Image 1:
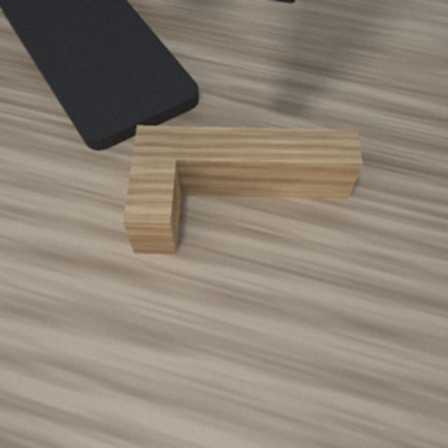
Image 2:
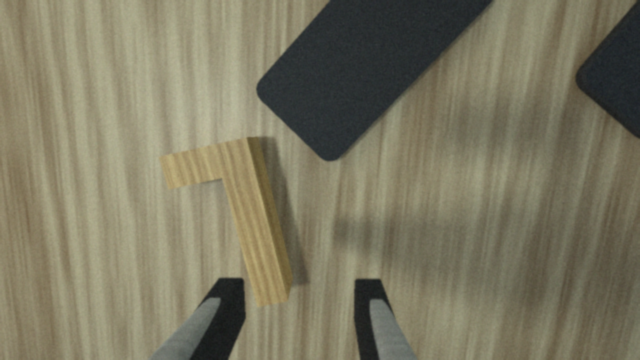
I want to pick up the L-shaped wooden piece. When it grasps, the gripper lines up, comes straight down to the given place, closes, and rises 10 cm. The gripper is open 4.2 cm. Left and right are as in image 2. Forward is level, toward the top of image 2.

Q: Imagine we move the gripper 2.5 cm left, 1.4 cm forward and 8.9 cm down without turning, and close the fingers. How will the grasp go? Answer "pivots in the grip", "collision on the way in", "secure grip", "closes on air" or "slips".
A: collision on the way in
